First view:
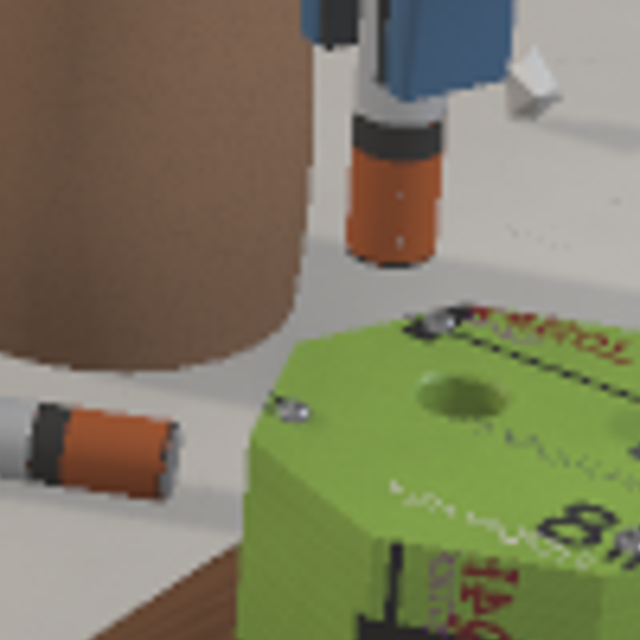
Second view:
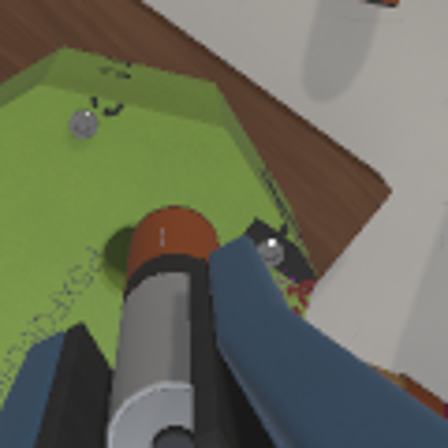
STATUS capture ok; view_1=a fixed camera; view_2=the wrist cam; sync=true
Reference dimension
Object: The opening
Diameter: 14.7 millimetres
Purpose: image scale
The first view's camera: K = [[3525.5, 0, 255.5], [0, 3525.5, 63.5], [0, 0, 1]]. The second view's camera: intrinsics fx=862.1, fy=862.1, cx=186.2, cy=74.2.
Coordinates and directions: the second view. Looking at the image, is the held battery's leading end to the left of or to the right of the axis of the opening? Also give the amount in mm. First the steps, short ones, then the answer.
Leading end at (174, 247), opening at (141, 262)
Gap along the axis ≈ 21.6 mm
Pushed straight in, it lands at (173, 198)
Its miss has a component of 30.8 px to the right
Scale that way ≈ 5.41 px/mm
Offset = 30.8 / 5.41 = 5.7 mm
Answer: 5.7 mm right
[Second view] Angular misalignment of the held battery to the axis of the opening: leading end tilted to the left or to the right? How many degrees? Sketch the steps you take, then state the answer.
Leading end at (174, 247)
30 mm back along its center line: (174, 344)
If it were straight, that would be at (176, 347)
The difference has a component of 2.0 px to the left
At about 8.0 px/mm, that's 2.0 / 8.0 = 0.2 mm
Its back end leans asin(0.2 / 30) = 0° that way
Answer: 0°
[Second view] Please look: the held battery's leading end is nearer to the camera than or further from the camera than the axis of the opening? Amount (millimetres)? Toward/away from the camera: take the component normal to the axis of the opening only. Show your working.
The second view: leading end at (174, 247), opening at (141, 262)
The first view: leading end at (390, 250), opening at (461, 394)
Let g be the gap along the axis, d the offset away from the second view's camera, and s the offset to the right in the second view
s ≈ 5.7 mm
In the second view it looks -2.6 mm out along the axis: 0.43 g + 0.9 d - 0.04 s = -2.6
In the first view it looks 21.3 mm out along the axis: 0.89 g + 0.04 d + 0.45 s = 21.3
Solving: g = 21.6 mm, d = -13.0 mm
Answer: 13.0 mm nearer
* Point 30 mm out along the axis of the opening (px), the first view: (478, 222)
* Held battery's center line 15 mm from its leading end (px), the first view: (396, 163)
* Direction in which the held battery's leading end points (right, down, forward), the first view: [-0.05, 0.92, 0.38]
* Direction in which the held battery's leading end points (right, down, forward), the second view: [-0.02, -0.21, 0.98]
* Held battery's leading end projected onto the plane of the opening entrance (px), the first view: (379, 373)
